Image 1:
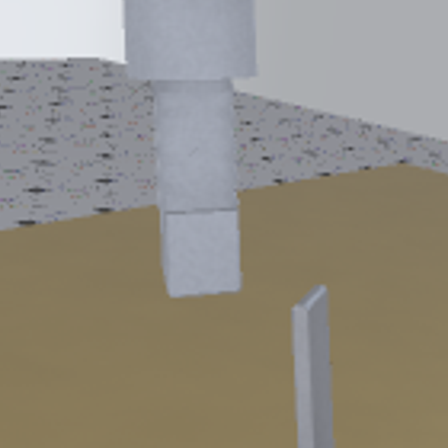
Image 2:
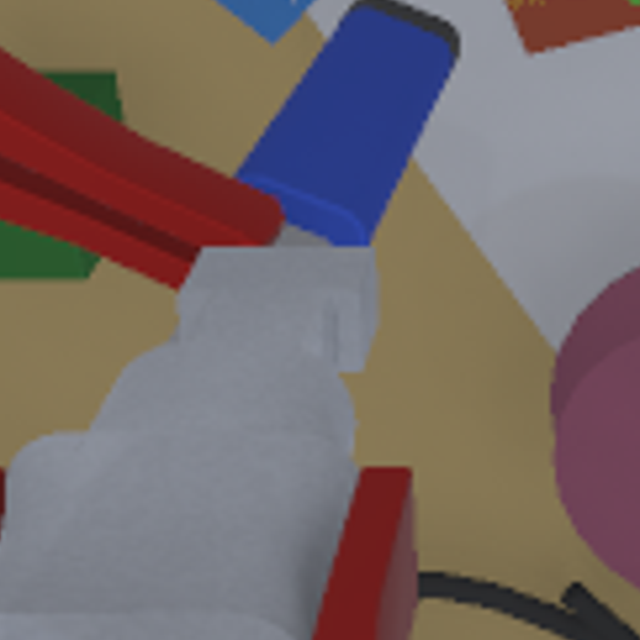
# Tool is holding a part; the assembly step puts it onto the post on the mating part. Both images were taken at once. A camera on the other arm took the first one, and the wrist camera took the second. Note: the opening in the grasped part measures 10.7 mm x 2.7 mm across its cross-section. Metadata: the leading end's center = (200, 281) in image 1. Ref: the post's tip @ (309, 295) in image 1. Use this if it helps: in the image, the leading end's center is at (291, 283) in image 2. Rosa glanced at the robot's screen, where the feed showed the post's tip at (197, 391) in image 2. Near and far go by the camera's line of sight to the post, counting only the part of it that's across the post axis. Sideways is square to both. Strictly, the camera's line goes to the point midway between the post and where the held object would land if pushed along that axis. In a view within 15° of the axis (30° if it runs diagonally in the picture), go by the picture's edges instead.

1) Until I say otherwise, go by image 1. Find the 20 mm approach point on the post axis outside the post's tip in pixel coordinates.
(302, 128)
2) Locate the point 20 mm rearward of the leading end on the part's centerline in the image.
(193, 118)
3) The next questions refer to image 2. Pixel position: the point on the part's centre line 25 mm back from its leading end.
(233, 419)
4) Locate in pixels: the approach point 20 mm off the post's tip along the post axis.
(133, 502)
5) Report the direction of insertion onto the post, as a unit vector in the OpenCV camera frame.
[0.04, -0.26, 0.97]
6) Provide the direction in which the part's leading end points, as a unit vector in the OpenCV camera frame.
[0.00, -0.28, 0.96]
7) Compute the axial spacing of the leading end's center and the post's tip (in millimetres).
0 mm
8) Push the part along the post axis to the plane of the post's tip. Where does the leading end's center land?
(293, 281)
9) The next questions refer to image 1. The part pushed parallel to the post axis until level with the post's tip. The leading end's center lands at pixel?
(200, 285)
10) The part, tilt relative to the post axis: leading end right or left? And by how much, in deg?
Left, 1°
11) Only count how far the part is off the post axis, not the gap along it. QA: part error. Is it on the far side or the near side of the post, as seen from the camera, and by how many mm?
Far side, 9 mm
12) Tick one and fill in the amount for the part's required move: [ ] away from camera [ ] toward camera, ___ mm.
Toward camera, 9 mm
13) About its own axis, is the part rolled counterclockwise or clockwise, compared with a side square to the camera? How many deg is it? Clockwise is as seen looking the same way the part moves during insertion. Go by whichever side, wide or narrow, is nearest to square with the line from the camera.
Counterclockwise, 4°
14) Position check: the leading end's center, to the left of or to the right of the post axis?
Left
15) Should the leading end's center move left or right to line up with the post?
Right
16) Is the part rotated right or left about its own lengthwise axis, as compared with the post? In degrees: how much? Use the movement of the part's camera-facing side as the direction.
Right, 23°
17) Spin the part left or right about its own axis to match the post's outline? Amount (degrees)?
Left, 23°
